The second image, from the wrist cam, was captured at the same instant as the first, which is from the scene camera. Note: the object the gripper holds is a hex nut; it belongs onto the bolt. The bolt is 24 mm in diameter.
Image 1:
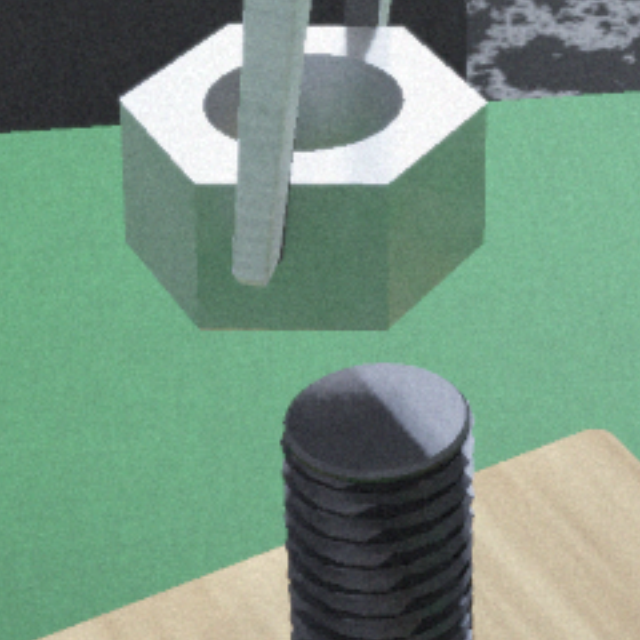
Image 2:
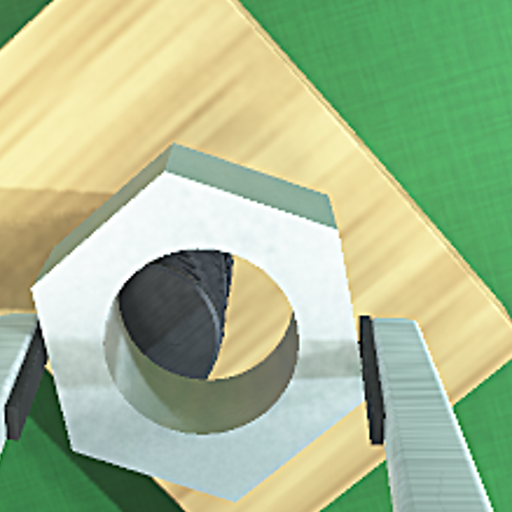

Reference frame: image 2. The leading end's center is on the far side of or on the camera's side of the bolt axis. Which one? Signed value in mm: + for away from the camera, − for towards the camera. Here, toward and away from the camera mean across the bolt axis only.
-13.5

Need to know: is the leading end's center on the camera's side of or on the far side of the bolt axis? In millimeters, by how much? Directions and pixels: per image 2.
camera's side, 13.5 mm

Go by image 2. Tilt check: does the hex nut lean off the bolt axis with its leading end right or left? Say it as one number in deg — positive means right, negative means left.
-1
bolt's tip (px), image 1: (377, 415)
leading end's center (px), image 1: (305, 244)
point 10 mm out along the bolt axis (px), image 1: (375, 348)
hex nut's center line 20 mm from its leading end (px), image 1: (304, 103)
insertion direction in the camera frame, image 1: [-0.03, 0.92, 0.40]
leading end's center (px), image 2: (205, 297)
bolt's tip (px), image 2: (145, 337)
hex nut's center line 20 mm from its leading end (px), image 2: (201, 342)
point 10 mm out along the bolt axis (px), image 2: (139, 357)
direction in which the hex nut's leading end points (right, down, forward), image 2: [-0.01, -0.31, 0.95]
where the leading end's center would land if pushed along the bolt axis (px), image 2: (211, 266)
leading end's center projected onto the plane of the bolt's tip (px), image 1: (309, 357)

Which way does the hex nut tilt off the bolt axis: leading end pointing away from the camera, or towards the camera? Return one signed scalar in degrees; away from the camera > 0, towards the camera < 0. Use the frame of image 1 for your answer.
-1
